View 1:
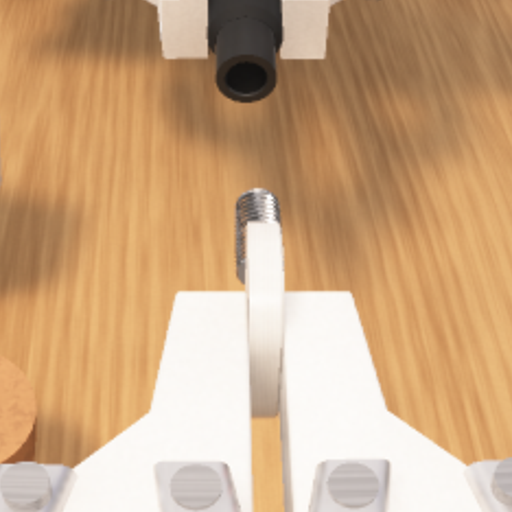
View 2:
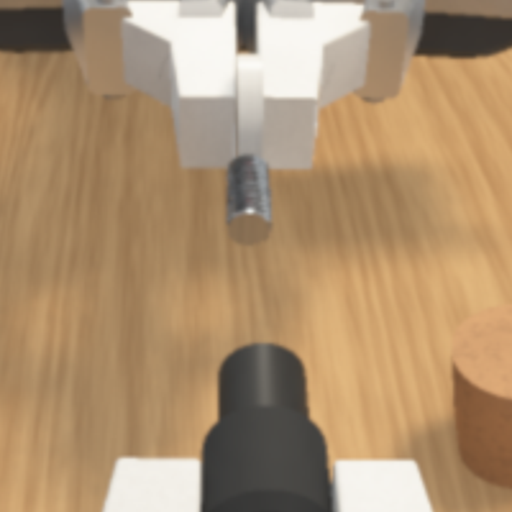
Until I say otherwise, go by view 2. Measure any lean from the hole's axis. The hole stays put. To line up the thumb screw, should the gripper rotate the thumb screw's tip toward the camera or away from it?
Rotate the tip 6° toward the camera.
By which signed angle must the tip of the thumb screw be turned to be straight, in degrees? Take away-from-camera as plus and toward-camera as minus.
-6°
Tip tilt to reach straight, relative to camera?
6° toward the camera.
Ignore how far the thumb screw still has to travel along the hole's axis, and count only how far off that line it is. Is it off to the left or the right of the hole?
left
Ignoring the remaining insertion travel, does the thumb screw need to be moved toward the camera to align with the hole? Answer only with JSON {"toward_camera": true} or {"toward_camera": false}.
{"toward_camera": false}
